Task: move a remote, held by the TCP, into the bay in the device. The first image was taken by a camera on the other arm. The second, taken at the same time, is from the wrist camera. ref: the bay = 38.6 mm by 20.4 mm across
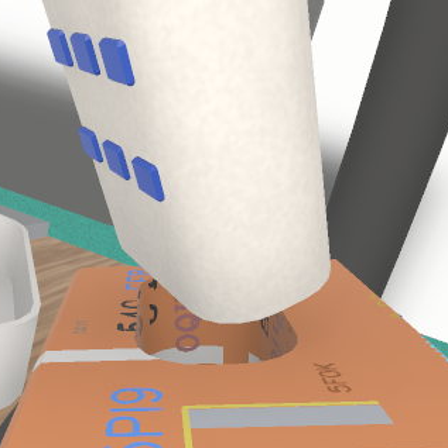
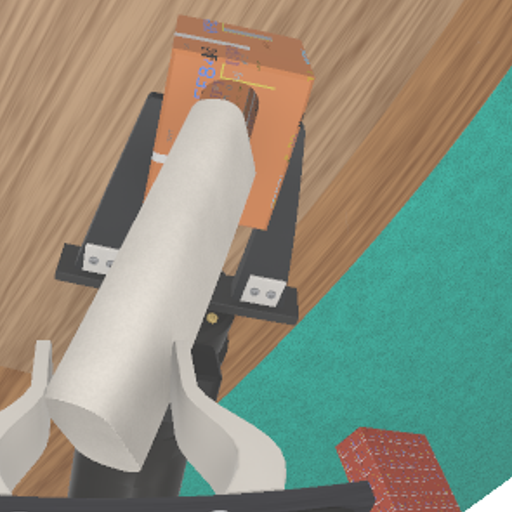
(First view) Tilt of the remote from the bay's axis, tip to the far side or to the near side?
far side
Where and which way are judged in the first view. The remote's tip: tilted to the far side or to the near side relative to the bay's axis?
far side
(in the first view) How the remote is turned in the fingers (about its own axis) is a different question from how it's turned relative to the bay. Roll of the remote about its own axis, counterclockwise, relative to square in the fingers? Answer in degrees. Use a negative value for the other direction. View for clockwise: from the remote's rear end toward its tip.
21
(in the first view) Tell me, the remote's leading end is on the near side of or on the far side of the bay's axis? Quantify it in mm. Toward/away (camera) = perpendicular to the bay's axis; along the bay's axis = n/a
near side, 0.2 mm
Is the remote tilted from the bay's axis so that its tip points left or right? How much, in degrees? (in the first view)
right, 11°
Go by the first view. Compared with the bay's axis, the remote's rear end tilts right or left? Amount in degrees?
left, 11°
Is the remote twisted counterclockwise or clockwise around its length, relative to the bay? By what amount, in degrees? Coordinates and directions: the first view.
counterclockwise, 23°
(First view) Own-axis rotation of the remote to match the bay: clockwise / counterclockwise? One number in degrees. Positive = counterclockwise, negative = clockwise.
-23
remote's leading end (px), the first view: (212, 250)
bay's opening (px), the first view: (207, 308)
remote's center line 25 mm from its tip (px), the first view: (171, 62)
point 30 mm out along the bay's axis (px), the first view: (208, 81)
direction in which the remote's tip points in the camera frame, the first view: [0.26, 0.78, 0.57]
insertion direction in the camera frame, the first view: [0.04, 0.93, 0.37]
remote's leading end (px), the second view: (224, 143)
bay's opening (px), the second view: (222, 130)
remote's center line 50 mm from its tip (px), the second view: (176, 256)
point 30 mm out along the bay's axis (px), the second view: (222, 177)
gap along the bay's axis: 8.5 mm
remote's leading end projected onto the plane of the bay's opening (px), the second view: (223, 131)
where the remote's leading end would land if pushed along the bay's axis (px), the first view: (211, 309)
